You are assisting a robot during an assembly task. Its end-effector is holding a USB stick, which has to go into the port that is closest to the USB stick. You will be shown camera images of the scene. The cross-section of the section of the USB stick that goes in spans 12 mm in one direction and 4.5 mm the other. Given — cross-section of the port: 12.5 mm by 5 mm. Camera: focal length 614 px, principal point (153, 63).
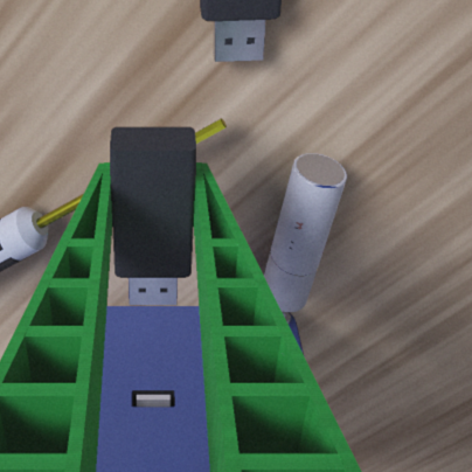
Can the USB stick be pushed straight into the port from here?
Yes. It's lined up and straight, so guide it straight in.
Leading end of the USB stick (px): (153, 298)
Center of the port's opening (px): (153, 398)
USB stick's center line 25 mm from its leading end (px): (153, 225)
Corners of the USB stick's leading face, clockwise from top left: (129, 290), (176, 290), (177, 305), (128, 305)
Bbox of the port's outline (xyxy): [131, 390, 175, 407]
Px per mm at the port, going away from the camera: 3.4
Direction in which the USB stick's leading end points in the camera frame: [0.00, 0.86, 0.51]
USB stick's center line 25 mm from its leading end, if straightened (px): (153, 226)
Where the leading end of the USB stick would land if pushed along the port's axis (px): (153, 398)
